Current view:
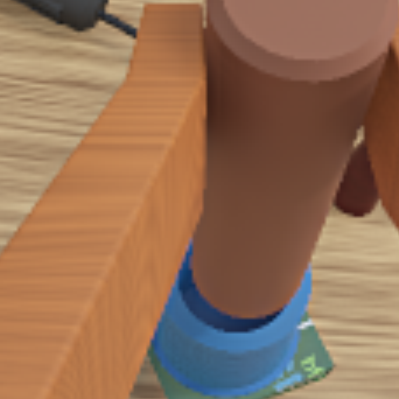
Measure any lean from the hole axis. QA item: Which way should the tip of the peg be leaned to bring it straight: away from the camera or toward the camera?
The tip should be leaned 4° toward the camera.

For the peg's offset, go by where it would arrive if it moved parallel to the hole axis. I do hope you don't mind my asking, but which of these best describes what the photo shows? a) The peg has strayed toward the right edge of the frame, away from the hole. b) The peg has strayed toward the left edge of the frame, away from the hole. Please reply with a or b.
a
